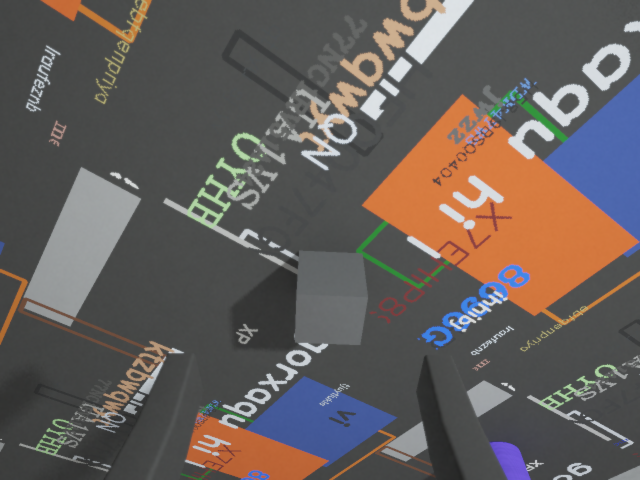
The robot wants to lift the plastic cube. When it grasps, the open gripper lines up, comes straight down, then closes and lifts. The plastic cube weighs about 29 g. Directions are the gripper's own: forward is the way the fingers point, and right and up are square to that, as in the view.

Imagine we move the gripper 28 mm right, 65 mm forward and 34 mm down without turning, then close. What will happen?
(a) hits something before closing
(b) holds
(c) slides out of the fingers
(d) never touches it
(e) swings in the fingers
a
